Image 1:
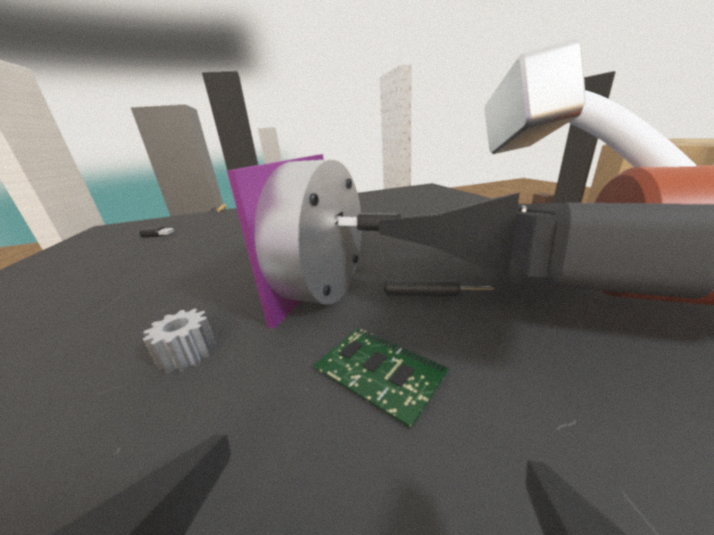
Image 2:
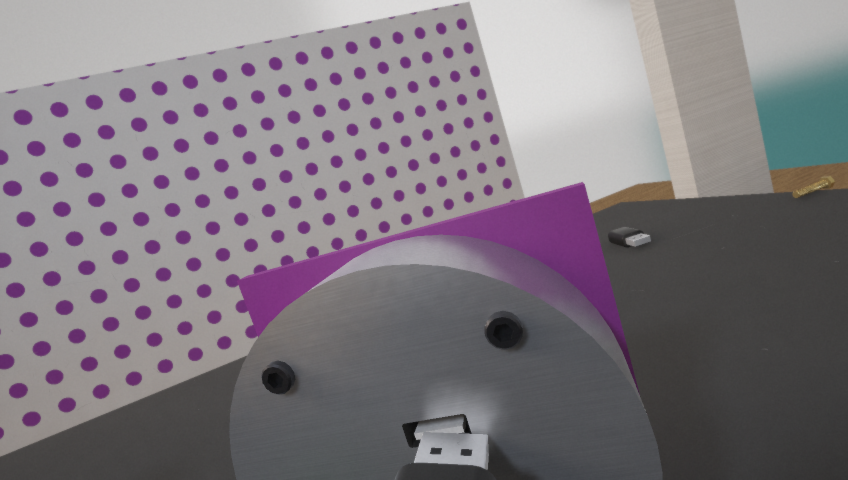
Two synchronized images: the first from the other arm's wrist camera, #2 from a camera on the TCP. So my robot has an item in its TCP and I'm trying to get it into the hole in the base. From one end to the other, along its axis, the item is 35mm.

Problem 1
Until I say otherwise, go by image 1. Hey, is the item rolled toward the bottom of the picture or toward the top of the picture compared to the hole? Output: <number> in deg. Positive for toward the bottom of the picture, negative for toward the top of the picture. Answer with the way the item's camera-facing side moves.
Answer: -13
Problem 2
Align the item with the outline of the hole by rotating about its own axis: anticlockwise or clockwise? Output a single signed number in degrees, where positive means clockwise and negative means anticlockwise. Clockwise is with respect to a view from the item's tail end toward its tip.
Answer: -13
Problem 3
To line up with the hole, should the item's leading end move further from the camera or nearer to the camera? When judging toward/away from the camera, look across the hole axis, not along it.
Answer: nearer
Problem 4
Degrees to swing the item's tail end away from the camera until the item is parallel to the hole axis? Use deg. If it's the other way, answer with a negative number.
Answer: -2
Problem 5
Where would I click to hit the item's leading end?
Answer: (341, 221)
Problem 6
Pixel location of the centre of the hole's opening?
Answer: (338, 217)
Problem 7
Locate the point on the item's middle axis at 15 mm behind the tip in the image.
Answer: (365, 221)
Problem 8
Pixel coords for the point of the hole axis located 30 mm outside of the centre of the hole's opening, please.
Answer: (387, 219)
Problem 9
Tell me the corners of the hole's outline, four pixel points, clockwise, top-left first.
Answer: (334, 216), (342, 210), (343, 219), (334, 225)
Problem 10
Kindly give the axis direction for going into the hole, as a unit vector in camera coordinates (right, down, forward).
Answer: [-0.93, -0.09, 0.35]
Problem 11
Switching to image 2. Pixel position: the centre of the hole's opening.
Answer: (436, 431)
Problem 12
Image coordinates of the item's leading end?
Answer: (455, 443)
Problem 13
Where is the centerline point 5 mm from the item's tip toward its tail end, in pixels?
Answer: (452, 460)
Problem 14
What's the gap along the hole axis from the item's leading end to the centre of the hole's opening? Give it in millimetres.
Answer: 0.4 mm
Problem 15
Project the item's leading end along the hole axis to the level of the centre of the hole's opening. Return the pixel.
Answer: (455, 442)
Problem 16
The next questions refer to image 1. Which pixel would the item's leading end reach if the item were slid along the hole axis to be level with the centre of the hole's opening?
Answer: (341, 220)
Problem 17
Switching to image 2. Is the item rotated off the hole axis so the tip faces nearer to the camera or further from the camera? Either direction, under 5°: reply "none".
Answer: none
